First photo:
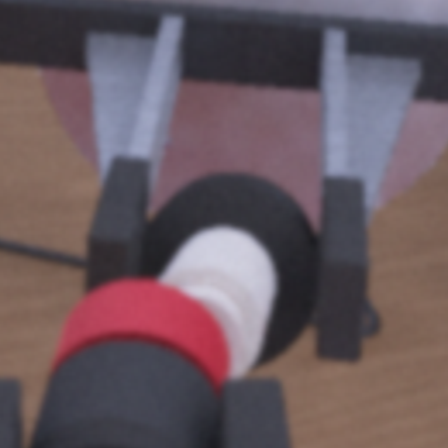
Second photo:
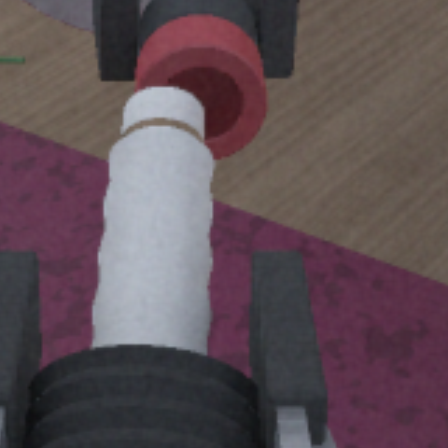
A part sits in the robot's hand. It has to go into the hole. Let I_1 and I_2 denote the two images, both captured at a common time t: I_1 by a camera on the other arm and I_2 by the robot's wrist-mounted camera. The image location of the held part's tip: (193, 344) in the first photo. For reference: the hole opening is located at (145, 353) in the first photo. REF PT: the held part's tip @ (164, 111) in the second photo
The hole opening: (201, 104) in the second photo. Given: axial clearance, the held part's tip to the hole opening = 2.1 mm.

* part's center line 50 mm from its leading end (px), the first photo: (231, 262)
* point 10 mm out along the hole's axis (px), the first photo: (155, 299)
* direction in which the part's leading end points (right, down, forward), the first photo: [-0.14, -0.09, -0.99]
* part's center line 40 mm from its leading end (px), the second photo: (145, 411)
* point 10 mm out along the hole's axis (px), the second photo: (203, 144)
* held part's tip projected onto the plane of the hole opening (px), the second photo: (164, 103)
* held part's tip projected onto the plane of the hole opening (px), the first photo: (192, 356)
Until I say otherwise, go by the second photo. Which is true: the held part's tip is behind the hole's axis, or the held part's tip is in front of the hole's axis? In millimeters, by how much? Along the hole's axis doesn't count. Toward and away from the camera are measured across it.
0 mm
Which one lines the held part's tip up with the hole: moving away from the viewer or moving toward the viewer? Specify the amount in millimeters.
0 mm
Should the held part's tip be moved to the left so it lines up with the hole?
no
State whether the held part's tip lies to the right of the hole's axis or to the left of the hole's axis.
left
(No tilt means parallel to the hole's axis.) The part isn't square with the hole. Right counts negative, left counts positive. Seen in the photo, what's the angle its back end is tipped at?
3.4°
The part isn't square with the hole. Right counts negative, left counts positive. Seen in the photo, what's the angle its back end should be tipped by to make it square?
-3.4°
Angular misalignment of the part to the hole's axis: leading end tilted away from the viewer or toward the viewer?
toward
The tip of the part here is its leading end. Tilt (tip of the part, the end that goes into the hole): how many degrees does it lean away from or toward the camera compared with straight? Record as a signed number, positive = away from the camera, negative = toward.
-21.6°
